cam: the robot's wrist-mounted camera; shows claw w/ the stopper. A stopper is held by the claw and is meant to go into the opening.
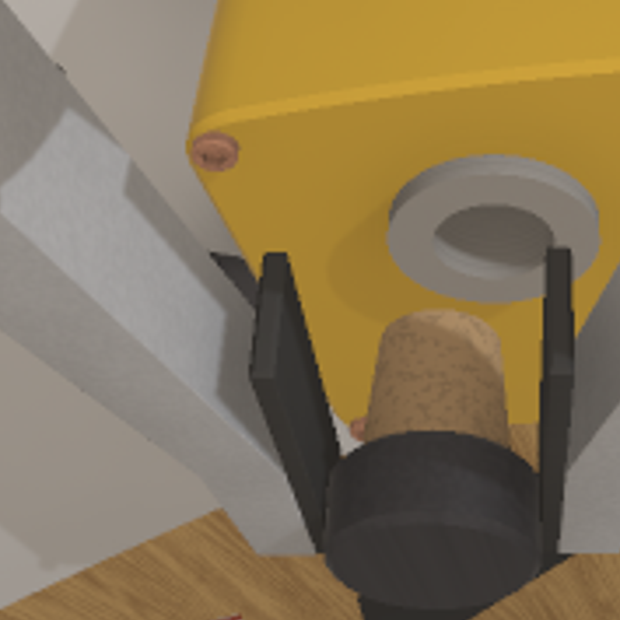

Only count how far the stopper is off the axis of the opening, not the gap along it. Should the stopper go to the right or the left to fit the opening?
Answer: It should go to the right.
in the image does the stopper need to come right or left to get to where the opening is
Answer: right
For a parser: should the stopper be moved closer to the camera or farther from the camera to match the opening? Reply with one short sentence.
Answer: It should be moved farther from the camera.
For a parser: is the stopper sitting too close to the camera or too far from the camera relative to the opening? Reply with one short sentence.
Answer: It is too close to the camera.
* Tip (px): (440, 345)
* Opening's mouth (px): (493, 242)
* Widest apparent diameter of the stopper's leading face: 120 px
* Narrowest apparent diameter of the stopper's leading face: 69 px
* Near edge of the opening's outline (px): (495, 204)
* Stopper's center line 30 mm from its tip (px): (432, 567)
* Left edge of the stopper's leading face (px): (380, 344)
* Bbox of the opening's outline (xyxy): [433, 204, 554, 278]
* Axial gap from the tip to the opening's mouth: 27 mm
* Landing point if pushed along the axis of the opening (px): (446, 178)
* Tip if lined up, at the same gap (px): (492, 404)
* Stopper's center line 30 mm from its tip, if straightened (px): (433, 572)
